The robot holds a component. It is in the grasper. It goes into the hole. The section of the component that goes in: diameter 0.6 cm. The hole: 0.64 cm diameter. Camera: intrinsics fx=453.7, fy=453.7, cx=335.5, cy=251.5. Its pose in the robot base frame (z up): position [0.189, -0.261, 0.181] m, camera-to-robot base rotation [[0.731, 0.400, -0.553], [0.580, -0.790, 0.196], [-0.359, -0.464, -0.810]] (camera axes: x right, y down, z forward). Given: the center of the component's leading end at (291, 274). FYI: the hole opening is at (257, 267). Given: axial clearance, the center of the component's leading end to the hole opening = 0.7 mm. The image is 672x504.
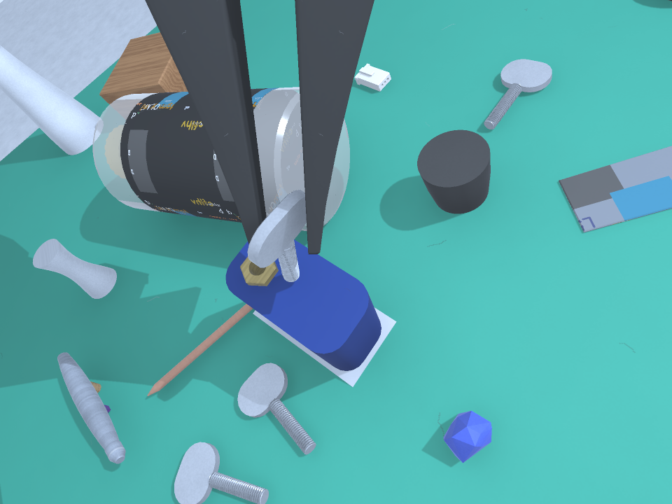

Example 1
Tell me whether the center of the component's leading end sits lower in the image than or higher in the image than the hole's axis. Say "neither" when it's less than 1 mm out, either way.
lower

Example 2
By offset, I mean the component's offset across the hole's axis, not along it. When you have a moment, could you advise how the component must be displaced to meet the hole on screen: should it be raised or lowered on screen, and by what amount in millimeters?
Raised, 3.8 mm

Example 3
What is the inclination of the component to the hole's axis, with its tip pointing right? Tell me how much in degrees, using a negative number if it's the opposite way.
-11

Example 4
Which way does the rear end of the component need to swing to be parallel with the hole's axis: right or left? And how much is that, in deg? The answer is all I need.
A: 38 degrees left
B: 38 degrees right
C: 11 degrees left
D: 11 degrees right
C

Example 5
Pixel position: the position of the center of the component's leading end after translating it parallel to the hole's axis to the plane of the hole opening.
(291, 275)

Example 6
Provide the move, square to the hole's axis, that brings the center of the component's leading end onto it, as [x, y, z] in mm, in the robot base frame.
[-12.2, -4.4, 2.8]

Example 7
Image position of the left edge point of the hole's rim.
(248, 267)

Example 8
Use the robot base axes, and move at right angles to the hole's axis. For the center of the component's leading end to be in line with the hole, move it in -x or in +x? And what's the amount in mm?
-x, 12.2 mm

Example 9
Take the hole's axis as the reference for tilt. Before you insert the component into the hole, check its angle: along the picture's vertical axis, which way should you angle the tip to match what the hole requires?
Up

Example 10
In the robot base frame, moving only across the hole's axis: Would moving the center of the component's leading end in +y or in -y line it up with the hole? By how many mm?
-y, 4.4 mm

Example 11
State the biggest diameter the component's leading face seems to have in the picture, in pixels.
17 px

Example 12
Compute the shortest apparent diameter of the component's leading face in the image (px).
15 px

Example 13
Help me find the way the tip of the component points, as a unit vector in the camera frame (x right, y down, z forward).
[-0.01, 0.41, 0.91]

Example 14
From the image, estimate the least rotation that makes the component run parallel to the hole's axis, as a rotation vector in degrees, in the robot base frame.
[9, -7, -2]

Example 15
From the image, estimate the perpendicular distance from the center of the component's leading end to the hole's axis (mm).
13.3 mm
